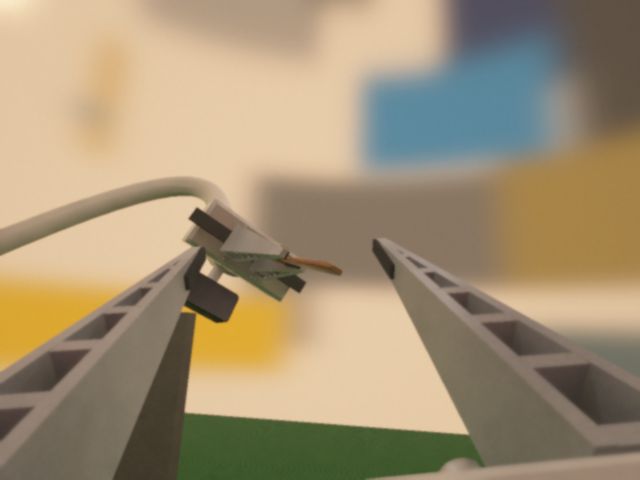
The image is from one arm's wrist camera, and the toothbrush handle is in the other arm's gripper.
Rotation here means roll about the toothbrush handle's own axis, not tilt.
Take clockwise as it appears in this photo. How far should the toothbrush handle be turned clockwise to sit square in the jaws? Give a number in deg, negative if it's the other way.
6.9

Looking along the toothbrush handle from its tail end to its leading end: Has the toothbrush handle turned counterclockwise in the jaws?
No

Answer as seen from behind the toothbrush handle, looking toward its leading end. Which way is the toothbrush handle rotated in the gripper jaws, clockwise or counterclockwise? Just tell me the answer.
Clockwise

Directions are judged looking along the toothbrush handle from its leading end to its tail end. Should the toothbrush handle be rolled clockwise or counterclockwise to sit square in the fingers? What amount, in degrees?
Clockwise, 6.9 degrees
